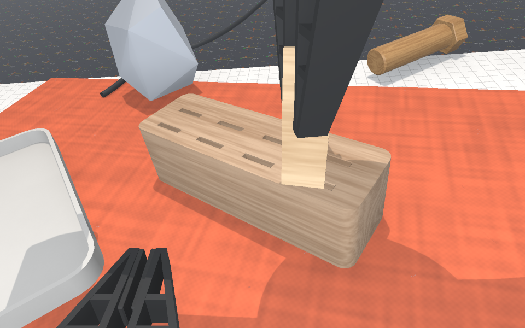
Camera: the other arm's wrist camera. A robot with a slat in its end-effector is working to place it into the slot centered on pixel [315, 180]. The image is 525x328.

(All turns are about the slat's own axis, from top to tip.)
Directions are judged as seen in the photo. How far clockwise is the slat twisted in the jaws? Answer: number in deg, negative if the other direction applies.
24.4
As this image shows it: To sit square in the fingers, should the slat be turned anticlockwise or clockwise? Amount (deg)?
anticlockwise, 24.4°
